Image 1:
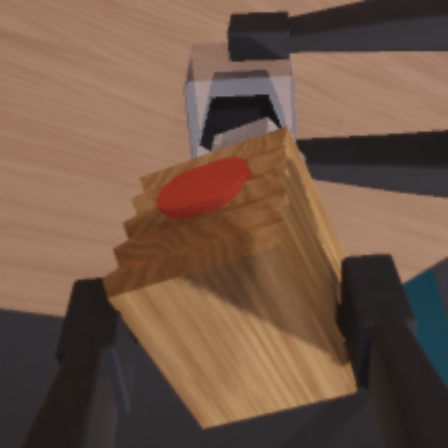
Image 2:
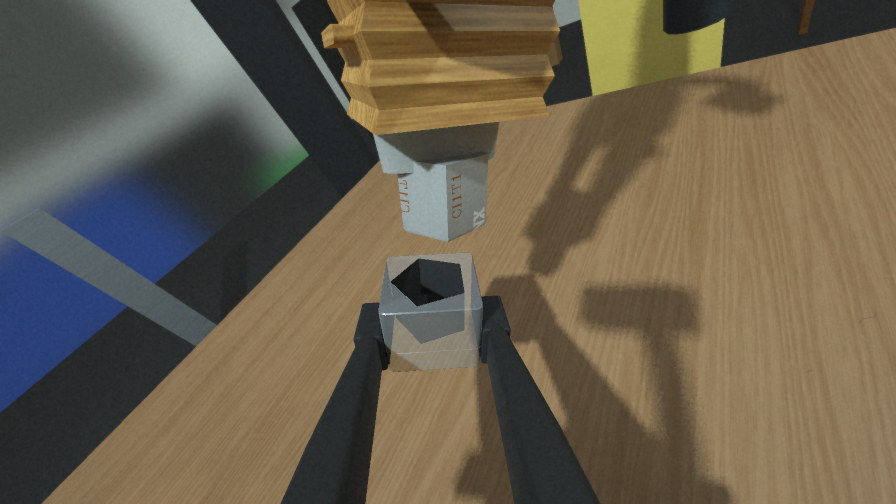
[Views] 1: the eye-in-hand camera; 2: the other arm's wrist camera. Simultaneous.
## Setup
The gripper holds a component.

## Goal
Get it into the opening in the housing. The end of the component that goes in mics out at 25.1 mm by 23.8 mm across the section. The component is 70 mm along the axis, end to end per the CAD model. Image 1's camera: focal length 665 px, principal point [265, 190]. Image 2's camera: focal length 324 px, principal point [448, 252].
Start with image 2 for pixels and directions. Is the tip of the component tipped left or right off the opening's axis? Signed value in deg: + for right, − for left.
0
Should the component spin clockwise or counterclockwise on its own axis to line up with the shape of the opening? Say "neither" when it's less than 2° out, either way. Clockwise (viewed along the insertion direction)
clockwise
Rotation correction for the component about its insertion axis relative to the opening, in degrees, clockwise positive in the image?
+20
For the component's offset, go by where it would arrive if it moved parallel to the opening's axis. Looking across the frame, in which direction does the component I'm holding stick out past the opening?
To the right.
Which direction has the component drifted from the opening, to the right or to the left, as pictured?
It has drifted to the right.
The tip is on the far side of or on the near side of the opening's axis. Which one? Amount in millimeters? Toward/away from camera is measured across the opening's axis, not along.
4.6 mm to the near side
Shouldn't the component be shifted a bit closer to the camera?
No
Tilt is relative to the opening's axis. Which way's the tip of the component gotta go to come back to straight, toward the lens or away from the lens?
Away
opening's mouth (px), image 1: [242, 130]
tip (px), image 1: [257, 156]
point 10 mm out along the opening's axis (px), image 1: [242, 146]
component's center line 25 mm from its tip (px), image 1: [251, 208]
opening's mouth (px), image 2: [430, 279]
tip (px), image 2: [444, 223]
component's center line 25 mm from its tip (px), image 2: [440, 140]
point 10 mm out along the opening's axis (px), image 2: [428, 257]
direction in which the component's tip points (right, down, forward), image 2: [0.03, 0.86, 0.51]
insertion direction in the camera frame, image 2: [0.02, 0.83, 0.56]
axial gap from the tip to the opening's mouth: 26.0 mm
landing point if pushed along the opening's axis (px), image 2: [446, 286]
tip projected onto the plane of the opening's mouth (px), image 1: [256, 113]
